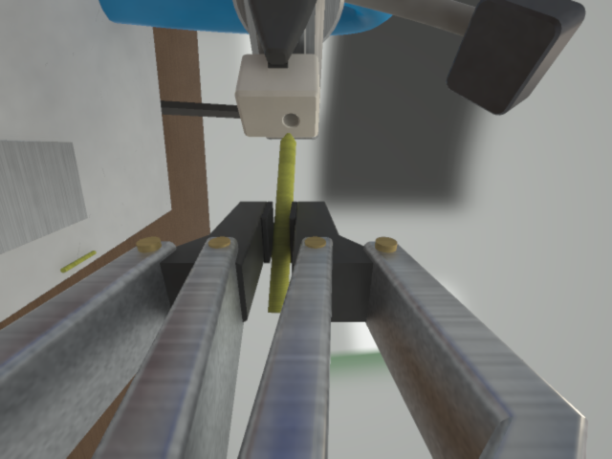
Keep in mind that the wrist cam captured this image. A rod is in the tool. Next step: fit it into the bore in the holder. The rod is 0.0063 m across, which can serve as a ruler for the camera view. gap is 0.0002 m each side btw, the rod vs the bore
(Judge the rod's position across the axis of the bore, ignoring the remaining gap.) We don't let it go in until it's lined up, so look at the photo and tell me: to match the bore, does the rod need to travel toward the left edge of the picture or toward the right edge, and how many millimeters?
Toward the right edge, 0.7 mm
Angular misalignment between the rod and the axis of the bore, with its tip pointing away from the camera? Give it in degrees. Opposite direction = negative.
-11
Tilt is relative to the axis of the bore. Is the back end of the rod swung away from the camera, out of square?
Yes
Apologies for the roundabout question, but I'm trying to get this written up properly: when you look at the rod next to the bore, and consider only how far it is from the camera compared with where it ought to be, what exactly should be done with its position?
Move it farther from the camera
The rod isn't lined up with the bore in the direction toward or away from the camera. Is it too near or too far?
Too near
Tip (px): [288, 134]
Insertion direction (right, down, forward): [0.00, -0.88, 0.48]
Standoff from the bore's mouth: 10.7 mm
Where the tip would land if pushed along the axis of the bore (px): [289, 116]
